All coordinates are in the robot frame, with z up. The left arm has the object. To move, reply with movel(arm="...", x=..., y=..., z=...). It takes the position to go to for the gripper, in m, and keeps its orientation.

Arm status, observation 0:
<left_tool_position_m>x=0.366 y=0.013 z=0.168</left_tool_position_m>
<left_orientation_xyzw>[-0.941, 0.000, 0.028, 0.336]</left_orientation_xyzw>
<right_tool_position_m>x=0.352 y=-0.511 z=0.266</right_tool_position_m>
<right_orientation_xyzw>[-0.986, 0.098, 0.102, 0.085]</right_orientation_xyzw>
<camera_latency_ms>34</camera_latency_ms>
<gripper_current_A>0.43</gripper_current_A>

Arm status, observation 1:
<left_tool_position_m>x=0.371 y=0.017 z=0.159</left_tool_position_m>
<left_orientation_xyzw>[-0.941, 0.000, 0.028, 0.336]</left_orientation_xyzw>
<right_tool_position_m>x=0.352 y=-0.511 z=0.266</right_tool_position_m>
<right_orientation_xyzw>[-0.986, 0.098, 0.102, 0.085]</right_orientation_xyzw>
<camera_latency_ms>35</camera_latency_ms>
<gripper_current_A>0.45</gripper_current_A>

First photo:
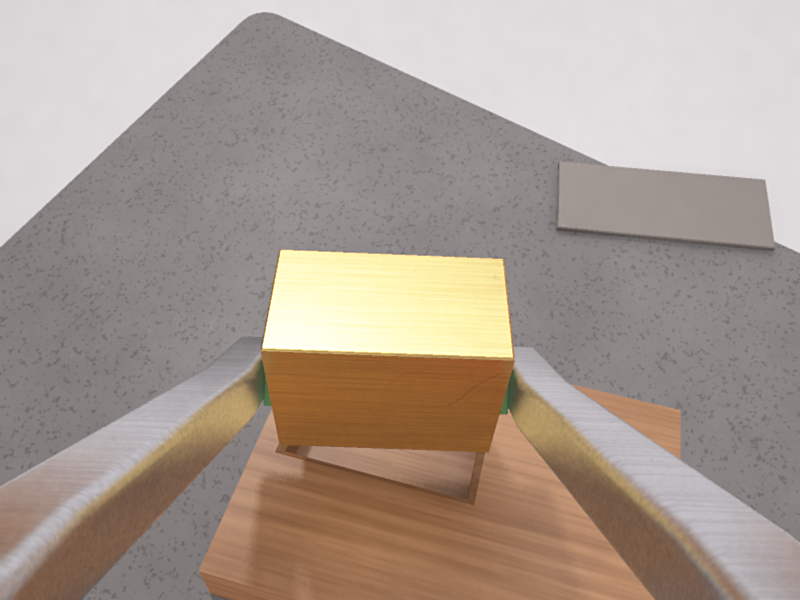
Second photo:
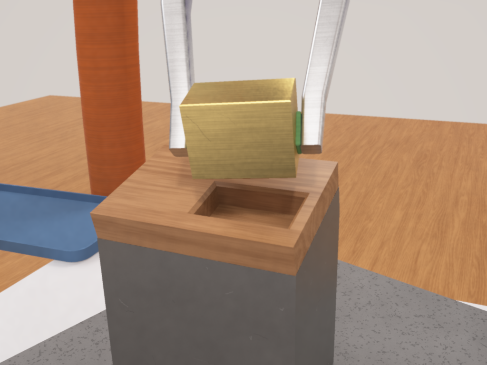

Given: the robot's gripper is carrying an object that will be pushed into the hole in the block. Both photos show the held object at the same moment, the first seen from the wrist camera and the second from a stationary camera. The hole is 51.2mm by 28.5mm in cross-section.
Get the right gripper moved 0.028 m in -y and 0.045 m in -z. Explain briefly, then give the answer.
Now at x=0.352 y=-0.511 z=0.266
Move by x=0.000 y=-0.028 z=-0.045
x: 0.352 + 0.000 = 0.352
y: -0.511 - 0.028 = -0.539
z: 0.266 - 0.045 = 0.221
Final answer: movel(arm="right", x=0.352, y=-0.539, z=0.221)
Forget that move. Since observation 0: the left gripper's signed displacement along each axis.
x=0.005 y=0.004 z=-0.009
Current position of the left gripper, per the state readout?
x=0.371 y=0.017 z=0.159
